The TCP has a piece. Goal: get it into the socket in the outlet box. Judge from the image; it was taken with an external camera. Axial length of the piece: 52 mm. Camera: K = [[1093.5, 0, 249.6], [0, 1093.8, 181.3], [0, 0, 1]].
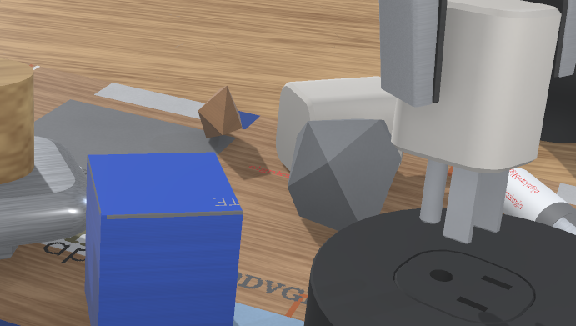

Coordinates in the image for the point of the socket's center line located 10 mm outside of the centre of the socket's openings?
(471, 246)
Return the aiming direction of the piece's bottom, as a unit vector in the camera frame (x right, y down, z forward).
[-0.09, 0.95, 0.28]
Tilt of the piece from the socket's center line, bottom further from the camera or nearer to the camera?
nearer
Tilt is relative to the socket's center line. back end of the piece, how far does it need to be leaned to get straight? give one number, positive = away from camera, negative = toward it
-9.0°
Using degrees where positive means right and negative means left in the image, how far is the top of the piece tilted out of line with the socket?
-1.7°
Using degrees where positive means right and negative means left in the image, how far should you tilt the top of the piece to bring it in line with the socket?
1.7°
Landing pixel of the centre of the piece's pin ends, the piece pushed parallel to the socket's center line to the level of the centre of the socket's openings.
(443, 274)
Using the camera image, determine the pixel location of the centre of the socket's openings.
(464, 284)
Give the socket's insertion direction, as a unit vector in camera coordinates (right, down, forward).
[-0.08, 0.90, 0.43]
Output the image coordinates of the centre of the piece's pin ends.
(451, 228)
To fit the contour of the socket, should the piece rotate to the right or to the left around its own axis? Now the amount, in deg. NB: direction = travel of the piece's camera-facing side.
5.4° right
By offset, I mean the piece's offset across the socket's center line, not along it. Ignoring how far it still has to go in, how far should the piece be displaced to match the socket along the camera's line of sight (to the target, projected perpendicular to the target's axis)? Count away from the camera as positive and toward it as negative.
-2.9 mm
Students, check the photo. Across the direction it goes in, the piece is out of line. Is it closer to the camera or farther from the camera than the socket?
Farther
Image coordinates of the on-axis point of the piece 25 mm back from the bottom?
(467, 121)
